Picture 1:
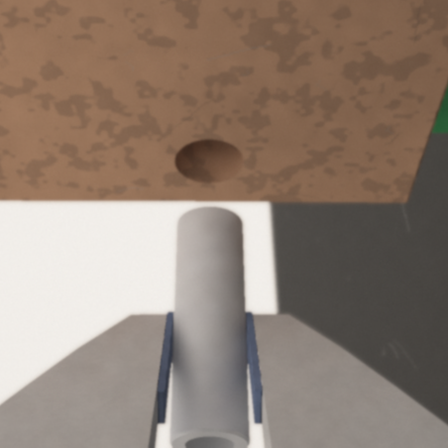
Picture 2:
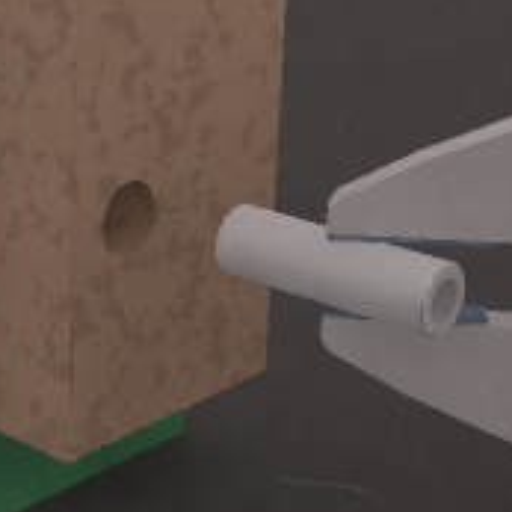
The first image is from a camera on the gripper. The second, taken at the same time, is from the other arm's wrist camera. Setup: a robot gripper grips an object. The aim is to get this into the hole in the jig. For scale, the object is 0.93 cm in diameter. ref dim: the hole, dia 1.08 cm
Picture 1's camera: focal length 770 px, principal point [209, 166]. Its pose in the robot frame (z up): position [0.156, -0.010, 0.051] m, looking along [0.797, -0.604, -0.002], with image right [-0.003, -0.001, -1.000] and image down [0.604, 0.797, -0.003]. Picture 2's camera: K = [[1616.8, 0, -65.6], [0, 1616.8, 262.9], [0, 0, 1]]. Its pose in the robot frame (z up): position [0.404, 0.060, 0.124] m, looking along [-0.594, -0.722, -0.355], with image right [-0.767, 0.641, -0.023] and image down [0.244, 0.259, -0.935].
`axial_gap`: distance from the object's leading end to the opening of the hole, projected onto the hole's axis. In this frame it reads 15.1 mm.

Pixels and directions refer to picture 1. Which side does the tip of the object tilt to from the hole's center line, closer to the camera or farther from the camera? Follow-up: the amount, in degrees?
0.0 degrees
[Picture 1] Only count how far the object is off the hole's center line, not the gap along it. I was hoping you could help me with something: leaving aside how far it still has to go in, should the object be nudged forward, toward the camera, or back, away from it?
back
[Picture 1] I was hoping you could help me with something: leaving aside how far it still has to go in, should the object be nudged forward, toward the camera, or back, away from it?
back
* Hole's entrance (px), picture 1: [209, 162]
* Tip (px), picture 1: [209, 225]
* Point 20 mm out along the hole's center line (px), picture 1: [209, 272]
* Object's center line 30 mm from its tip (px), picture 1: [209, 441]
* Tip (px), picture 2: [238, 238]
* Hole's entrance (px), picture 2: [129, 219]
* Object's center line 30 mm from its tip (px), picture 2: [441, 300]
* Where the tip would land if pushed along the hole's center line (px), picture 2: [151, 212]
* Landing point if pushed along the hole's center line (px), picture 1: [210, 143]
